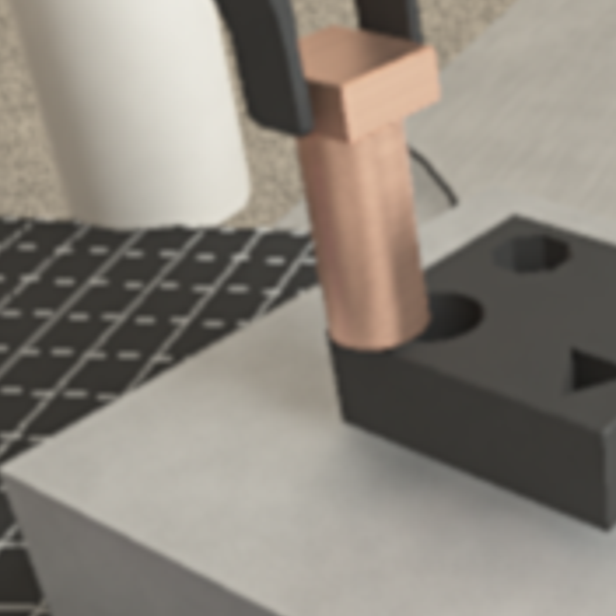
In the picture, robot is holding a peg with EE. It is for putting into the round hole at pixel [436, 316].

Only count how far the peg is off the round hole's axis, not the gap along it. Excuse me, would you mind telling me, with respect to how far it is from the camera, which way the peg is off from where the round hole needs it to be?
Too near the camera

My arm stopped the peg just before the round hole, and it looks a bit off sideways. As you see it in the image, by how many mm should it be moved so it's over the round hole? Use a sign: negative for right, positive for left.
-12 mm

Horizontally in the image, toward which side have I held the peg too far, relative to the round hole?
The left.
